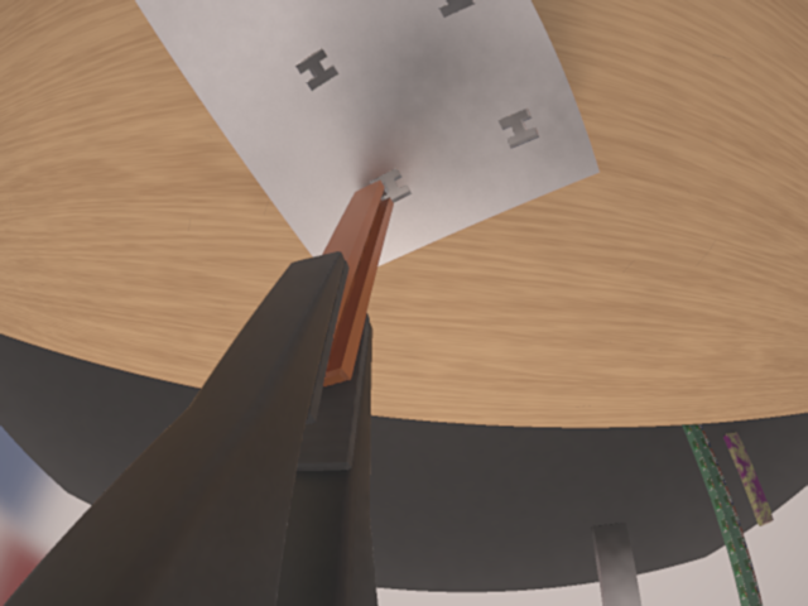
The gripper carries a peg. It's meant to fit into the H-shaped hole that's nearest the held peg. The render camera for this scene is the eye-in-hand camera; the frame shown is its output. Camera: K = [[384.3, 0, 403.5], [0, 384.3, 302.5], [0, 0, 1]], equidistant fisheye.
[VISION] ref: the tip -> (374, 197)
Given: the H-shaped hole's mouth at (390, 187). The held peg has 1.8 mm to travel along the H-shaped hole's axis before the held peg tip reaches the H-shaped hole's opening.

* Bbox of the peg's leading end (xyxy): [358, 182, 391, 211]
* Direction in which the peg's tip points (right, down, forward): [0.08, -0.60, 0.80]
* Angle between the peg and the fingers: 4 degrees
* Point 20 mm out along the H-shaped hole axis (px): (383, 214)
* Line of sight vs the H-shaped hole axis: 21 degrees
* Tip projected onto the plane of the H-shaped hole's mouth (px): (375, 195)
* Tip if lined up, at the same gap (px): (390, 189)

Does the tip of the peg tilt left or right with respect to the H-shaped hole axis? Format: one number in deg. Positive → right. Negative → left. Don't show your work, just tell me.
0

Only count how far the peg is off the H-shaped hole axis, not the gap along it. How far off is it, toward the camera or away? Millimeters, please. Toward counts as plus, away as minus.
-3.8 mm

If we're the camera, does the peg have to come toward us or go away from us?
toward us

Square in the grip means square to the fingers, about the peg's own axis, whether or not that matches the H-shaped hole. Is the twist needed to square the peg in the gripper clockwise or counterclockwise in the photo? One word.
clockwise

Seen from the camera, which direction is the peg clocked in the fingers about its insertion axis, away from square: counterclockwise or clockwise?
counterclockwise
